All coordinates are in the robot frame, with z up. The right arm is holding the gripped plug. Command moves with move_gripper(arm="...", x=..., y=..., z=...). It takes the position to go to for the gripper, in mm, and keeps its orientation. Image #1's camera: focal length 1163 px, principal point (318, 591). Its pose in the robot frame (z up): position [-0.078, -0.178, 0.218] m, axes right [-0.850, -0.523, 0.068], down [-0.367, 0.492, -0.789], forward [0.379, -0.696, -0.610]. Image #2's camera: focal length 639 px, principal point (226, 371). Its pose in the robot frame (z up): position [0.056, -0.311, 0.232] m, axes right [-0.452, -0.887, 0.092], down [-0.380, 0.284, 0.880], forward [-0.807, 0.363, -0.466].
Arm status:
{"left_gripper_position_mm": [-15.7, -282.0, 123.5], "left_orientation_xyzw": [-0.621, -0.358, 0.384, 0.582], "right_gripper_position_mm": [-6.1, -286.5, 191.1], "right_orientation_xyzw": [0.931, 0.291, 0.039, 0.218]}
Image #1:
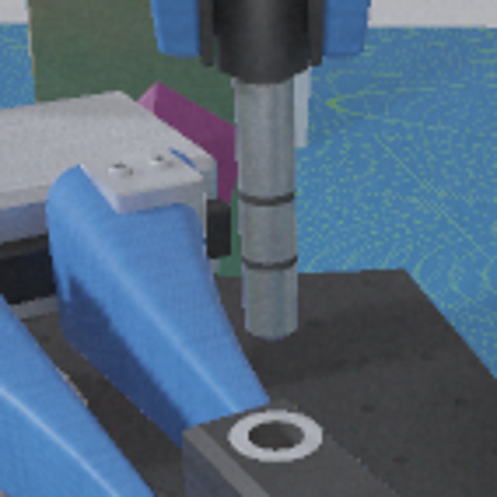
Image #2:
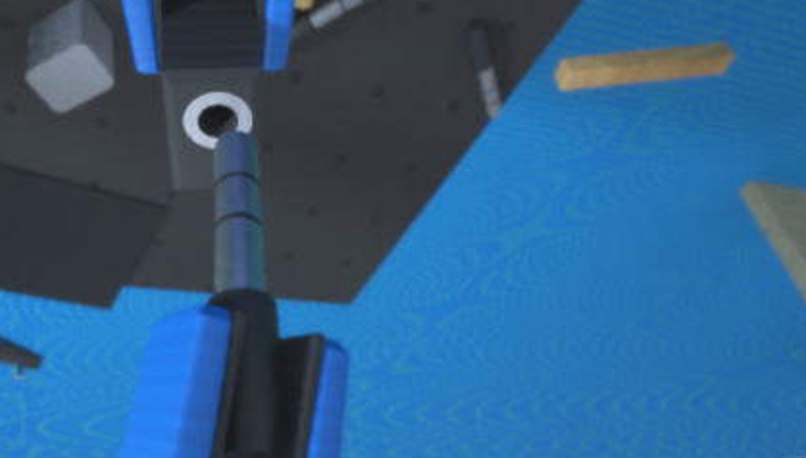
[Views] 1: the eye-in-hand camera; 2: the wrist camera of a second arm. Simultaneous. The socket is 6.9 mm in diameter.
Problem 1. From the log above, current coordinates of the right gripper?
[-6.1, -286.5, 191.1]
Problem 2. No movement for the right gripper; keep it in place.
move_gripper(arm="right", x=-6.1, y=-286.5, z=191.1)
